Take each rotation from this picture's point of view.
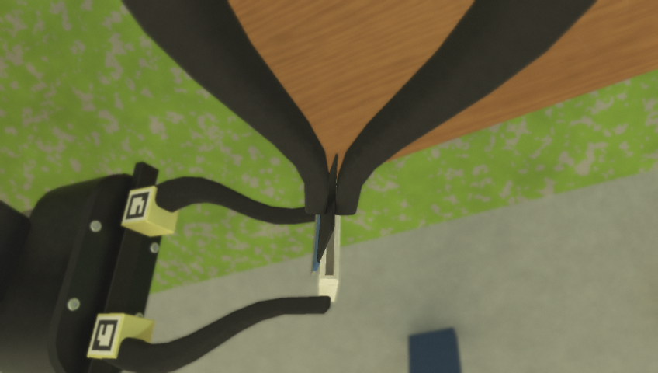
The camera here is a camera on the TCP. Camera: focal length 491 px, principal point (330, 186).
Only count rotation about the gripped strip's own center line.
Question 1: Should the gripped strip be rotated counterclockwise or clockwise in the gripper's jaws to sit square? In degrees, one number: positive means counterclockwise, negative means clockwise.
2
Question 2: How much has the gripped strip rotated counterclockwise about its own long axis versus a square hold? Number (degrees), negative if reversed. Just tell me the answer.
-2
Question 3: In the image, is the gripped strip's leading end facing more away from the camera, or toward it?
away
